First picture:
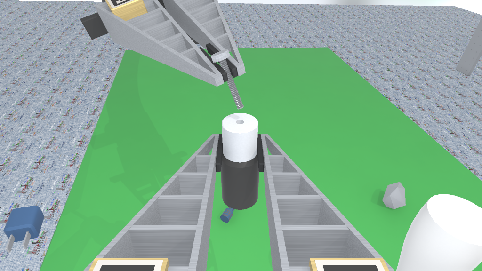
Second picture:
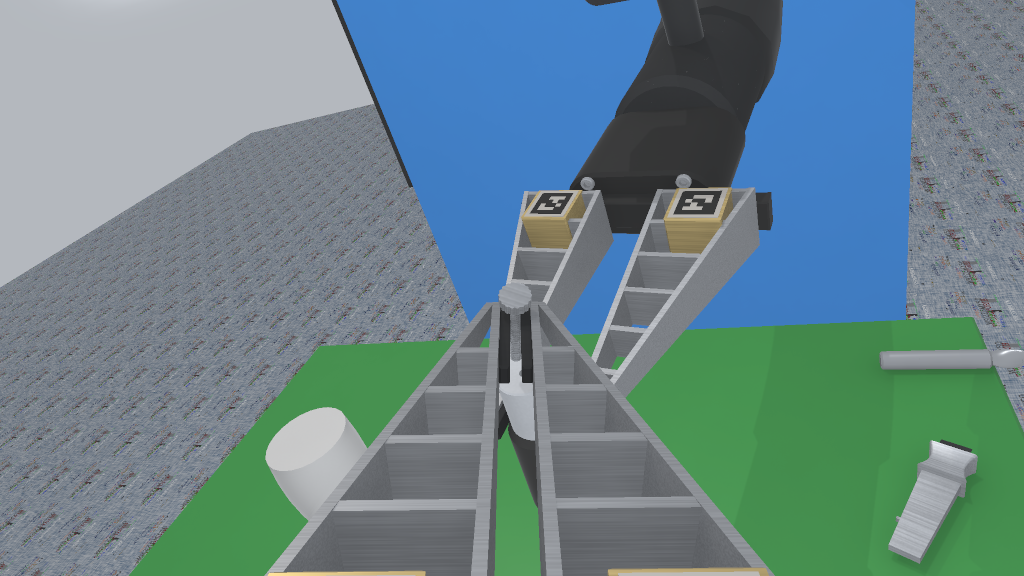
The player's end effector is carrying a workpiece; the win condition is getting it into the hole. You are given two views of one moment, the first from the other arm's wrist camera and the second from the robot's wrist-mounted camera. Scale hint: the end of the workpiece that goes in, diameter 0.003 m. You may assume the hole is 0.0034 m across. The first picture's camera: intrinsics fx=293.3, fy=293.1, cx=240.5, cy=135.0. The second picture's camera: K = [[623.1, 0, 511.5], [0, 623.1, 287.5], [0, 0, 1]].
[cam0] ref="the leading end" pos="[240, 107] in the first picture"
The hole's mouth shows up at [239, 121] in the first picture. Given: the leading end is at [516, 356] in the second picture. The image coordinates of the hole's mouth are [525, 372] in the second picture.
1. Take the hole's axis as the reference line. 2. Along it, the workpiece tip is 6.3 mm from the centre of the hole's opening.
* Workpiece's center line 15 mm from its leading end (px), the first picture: [227, 74]
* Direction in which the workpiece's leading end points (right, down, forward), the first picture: [0.34, 0.85, 0.41]
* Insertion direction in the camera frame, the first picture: [0.00, 0.81, 0.58]
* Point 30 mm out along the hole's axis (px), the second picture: [493, 273]
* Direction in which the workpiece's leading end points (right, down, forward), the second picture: [0.01, 0.63, 0.77]
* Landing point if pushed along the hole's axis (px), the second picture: [522, 375]
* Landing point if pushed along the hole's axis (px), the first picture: [240, 120]

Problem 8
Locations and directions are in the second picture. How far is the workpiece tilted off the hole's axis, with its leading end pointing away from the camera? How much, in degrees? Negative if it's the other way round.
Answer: +20

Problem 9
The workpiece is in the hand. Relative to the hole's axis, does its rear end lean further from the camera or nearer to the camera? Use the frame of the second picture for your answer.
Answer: Nearer

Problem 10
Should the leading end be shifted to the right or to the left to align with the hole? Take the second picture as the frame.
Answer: Right

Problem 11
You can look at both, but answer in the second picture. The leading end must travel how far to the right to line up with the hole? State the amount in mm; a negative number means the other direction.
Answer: +1.0

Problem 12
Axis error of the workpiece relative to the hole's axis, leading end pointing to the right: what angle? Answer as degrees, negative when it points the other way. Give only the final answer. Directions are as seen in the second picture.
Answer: -10

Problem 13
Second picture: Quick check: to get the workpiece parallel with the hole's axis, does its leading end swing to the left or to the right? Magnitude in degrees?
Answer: 10° right

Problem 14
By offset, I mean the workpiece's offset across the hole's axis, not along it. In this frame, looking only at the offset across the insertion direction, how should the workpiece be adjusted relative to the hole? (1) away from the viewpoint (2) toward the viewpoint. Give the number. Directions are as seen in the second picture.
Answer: 1

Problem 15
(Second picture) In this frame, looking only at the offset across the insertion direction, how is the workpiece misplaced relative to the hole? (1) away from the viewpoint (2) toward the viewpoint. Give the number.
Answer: 2

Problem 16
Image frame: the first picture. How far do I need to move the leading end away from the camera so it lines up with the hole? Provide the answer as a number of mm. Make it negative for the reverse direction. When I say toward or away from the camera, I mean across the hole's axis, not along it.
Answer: -1.3

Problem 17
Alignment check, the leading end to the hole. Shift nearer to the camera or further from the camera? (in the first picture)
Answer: Nearer
